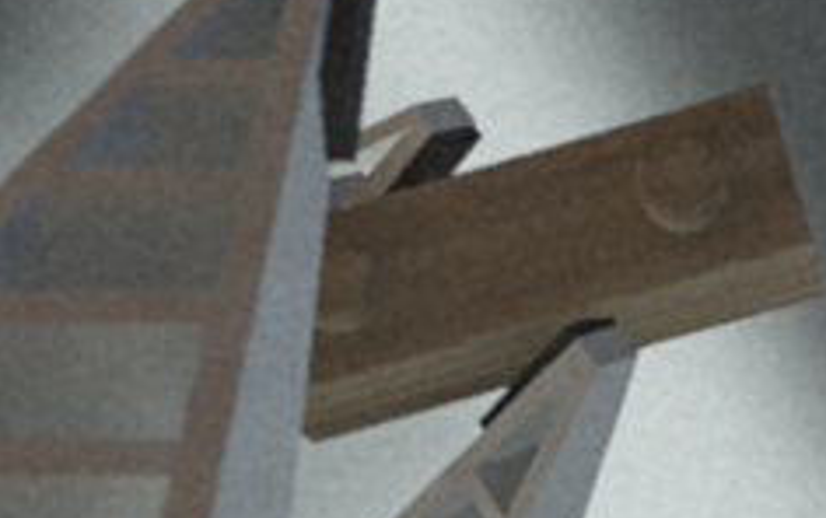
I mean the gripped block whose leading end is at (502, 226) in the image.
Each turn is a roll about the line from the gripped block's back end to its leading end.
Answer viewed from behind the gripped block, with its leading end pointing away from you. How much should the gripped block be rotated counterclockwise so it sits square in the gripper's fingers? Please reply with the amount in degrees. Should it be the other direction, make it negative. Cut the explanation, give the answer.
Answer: -20
